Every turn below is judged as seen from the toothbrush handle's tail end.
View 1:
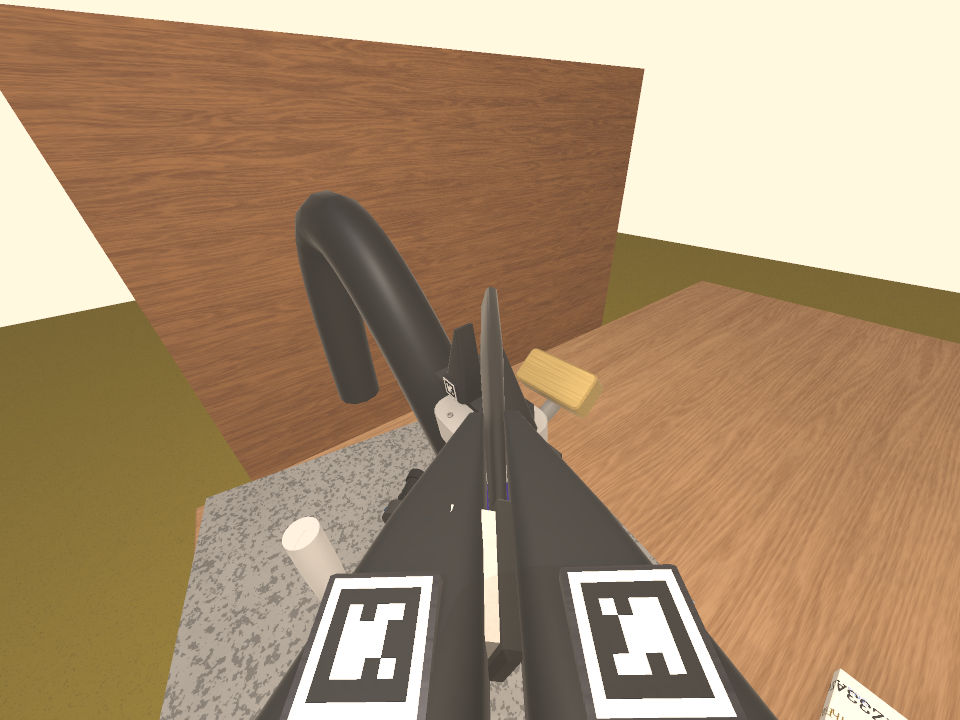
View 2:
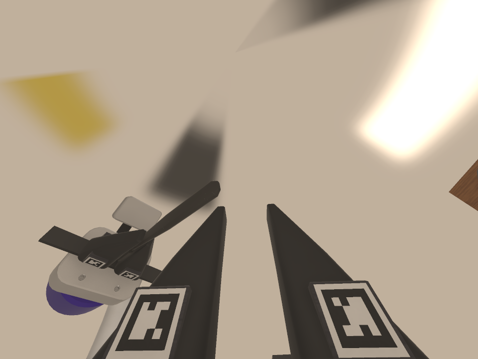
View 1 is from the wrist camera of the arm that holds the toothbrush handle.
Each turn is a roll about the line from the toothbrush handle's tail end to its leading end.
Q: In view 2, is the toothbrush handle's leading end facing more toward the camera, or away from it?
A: toward
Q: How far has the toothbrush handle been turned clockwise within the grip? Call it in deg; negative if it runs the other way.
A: 18
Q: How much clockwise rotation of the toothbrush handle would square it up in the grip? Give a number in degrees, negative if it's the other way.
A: -18
